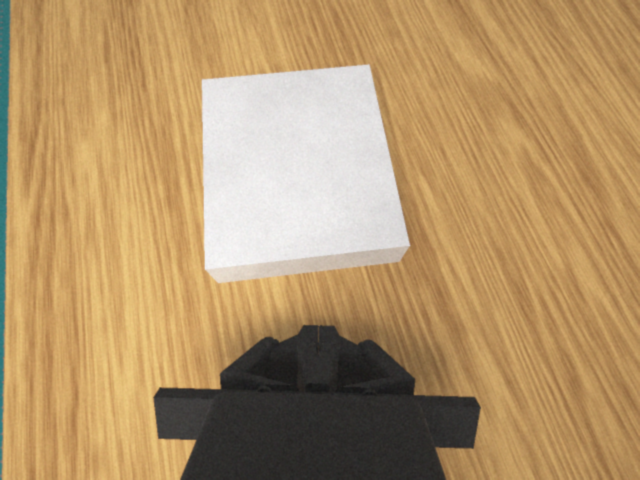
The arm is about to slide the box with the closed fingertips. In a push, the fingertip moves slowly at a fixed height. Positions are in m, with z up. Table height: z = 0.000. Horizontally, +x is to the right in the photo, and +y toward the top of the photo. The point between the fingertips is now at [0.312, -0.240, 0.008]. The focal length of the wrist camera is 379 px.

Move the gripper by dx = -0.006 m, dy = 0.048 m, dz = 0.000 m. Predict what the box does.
It slides along with almost no turn.

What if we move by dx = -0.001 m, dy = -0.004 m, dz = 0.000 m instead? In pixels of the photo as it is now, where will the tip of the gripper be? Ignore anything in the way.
[315, 351]

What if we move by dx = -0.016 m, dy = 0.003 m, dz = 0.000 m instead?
[284, 335]
